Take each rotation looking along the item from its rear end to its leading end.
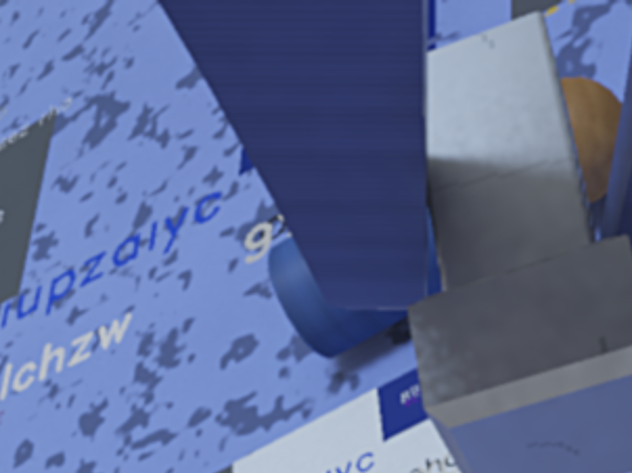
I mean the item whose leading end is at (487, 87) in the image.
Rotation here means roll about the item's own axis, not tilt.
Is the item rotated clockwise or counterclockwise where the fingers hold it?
Counterclockwise
